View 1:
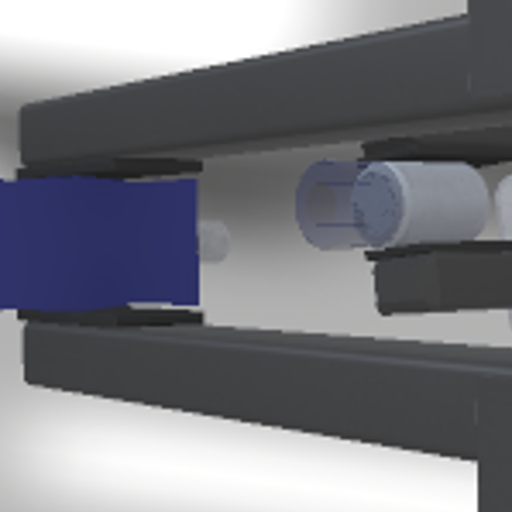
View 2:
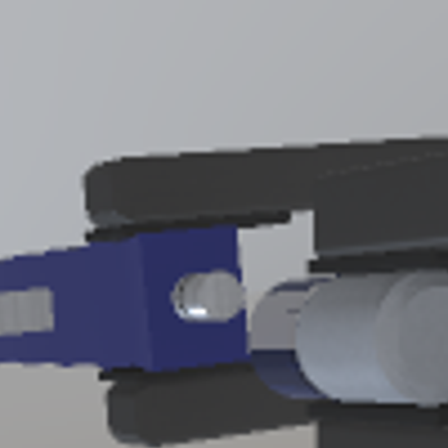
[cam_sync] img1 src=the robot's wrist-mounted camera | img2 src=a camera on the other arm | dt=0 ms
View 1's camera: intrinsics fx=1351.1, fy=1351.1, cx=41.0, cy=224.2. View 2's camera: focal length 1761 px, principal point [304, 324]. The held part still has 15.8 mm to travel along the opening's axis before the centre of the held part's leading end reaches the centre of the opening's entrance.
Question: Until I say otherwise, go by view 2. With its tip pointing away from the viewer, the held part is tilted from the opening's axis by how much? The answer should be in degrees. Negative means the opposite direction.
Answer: -4
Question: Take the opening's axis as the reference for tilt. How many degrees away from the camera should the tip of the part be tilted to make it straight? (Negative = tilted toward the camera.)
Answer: 4°
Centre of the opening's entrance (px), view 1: [321, 204]
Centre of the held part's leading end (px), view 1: [217, 241]
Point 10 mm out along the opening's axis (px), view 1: [255, 204]
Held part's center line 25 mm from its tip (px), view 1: [34, 244]
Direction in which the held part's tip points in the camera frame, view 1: [0.84, 0.00, 0.54]
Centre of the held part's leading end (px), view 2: [221, 296]
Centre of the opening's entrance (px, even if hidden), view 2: [298, 338]
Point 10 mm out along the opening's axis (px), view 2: [249, 339]
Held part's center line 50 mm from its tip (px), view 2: [73, 305]
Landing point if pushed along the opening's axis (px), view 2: [296, 291]
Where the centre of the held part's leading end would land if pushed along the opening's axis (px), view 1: [323, 240]
